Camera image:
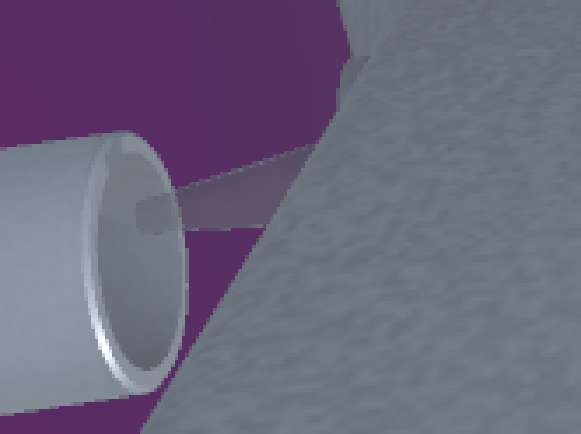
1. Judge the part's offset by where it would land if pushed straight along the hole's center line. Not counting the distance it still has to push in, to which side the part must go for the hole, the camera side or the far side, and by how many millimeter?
To the far side, 2.3 mm.
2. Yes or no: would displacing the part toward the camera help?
No
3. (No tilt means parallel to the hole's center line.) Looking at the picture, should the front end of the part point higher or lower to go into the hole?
higher
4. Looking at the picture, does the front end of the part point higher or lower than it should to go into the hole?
lower
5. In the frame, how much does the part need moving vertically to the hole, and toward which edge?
3.1 mm, toward the bottom edge
